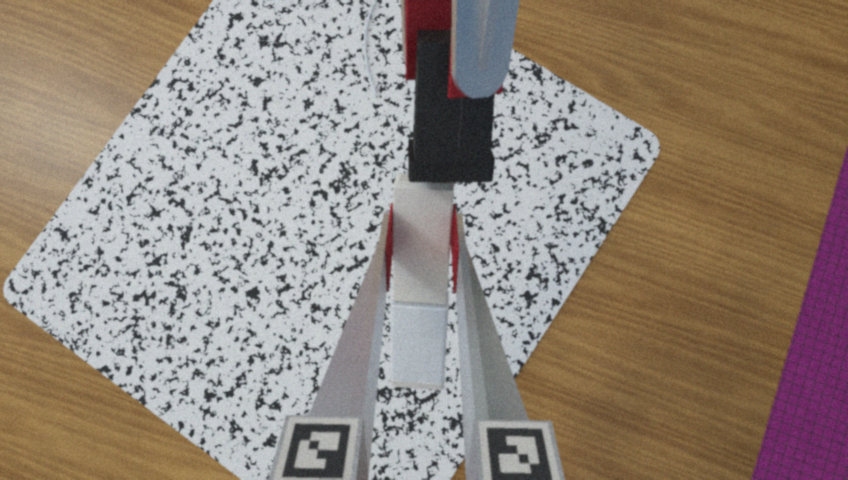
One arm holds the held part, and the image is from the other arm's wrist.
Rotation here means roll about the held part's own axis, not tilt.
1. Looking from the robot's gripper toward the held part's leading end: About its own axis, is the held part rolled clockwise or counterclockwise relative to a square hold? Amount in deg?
Clockwise, 26°
